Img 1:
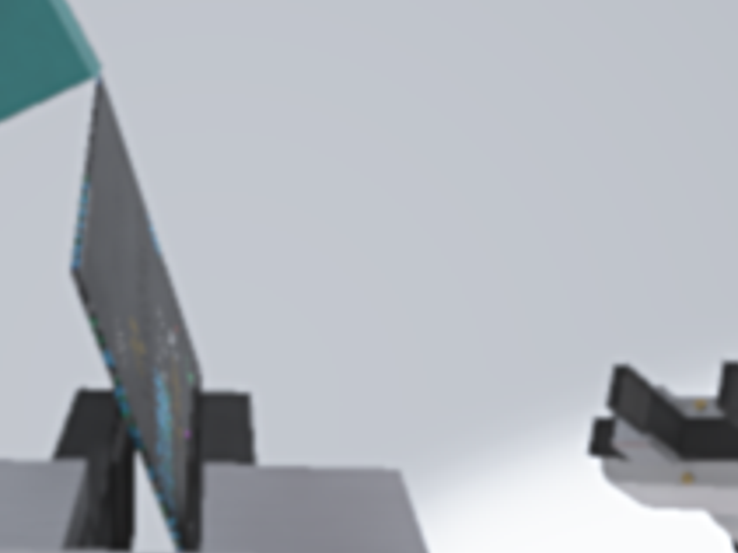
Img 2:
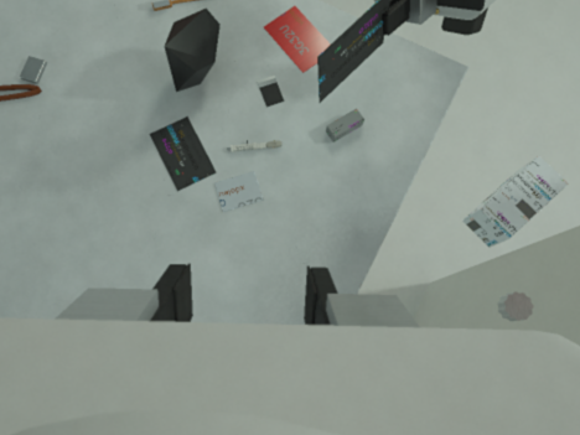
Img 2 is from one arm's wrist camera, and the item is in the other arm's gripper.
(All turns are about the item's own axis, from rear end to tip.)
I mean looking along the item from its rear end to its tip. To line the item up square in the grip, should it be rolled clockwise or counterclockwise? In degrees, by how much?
clockwise, 18°
